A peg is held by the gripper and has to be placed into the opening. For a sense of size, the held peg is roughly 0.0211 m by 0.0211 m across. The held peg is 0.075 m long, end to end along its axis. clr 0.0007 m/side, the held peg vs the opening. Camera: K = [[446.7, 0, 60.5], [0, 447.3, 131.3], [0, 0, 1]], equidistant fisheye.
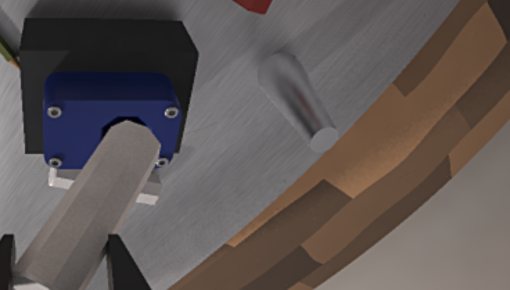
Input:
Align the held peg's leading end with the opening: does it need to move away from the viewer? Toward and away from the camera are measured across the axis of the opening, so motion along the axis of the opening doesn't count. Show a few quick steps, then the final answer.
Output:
Leading end at [135, 141], opening at [125, 136]
Gap along the axis ≈ 27.8 mm
Pushed straight in, it lands at [127, 101]
Its miss has a component of 34.2 px toward the viewer
Scale that way ≈ 1.72 px/mm
Offset = 34.2 / 1.72 = 19.9 mm
Final answer: Yes
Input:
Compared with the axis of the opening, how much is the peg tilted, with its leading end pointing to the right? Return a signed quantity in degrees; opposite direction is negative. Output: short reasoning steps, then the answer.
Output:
Leading end at [135, 141]
50 mm back along its center line: [77, 236]
If it were straight, that would be at [154, 241]
The difference has a component of 76.3 px to the left
At about 3.07 px/mm, that's 76.3 / 3.07 = 24.9 mm
Its tail end leans asin(24.9 / 50) = 30° that way, so its leading end points to the right
Final answer: 30
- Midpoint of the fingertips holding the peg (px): [60, 242]
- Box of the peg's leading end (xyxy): [114, 122, 158, 159]
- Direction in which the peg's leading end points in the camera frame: [0.49, -0.61, 0.62]
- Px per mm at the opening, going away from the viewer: 1.6
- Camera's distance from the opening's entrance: 21.3 cm
